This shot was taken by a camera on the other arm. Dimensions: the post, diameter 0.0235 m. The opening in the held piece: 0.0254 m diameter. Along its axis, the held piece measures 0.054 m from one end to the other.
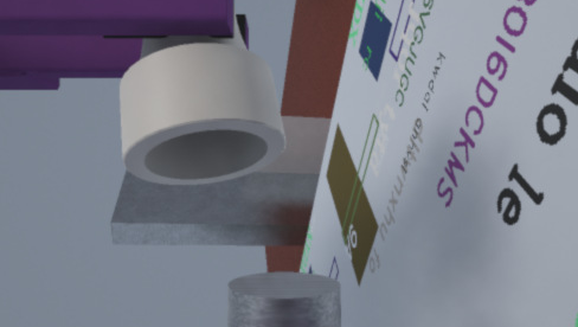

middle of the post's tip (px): (284, 283)
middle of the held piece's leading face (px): (207, 157)
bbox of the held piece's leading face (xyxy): [123, 119, 285, 185]
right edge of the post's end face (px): (339, 282)
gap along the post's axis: 26 mm
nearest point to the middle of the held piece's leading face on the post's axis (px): (284, 157)
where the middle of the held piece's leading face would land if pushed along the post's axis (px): (205, 287)

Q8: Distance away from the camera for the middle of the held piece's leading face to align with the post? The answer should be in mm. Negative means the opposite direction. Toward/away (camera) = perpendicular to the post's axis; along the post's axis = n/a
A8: 2

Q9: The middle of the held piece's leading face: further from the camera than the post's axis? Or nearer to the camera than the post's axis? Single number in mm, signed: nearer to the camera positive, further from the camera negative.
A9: 2

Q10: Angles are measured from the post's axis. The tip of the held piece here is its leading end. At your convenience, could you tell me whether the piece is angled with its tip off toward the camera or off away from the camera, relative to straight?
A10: Toward

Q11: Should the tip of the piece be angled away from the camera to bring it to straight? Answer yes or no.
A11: yes

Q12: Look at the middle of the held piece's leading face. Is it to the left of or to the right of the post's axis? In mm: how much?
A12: left, 16 mm

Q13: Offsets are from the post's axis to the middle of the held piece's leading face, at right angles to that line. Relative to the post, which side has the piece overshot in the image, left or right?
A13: Left

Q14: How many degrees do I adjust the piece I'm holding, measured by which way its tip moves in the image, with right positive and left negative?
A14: -9°

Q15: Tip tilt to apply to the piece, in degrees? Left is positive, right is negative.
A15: +9°
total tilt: 21°
